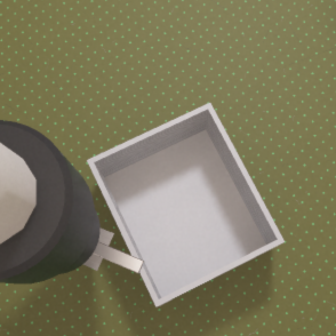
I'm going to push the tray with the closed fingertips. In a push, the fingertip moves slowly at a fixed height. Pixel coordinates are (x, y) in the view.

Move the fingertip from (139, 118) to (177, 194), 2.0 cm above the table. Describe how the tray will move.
It slides along with almost no turn.

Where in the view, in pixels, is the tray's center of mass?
(184, 207)

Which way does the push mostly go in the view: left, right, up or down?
down
